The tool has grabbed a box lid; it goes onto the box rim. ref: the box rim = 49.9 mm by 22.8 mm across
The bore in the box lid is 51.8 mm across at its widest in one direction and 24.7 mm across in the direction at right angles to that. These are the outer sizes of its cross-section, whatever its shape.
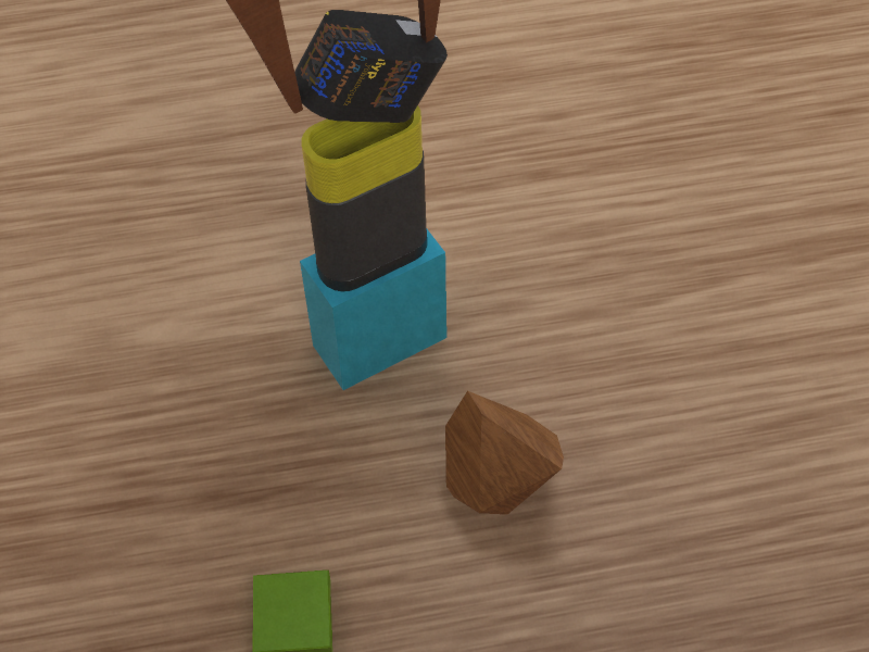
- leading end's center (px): [351, 98]
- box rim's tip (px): [361, 127]
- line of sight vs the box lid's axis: 60.5°
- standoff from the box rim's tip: 1.77 cm
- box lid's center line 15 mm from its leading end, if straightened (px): [349, 69]
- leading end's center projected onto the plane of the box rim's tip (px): [354, 130]

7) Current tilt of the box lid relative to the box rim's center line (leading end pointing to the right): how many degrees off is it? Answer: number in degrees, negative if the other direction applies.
-30.3

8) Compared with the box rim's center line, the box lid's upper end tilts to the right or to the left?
right

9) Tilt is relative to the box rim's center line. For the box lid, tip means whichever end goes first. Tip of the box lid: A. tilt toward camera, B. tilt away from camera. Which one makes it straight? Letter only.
B

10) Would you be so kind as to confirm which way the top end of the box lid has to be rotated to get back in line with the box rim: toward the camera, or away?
Toward

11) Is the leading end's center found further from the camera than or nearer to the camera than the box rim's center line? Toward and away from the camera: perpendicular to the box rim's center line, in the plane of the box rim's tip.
nearer

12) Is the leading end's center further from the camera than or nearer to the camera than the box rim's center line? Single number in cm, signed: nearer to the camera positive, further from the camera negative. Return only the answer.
0.10
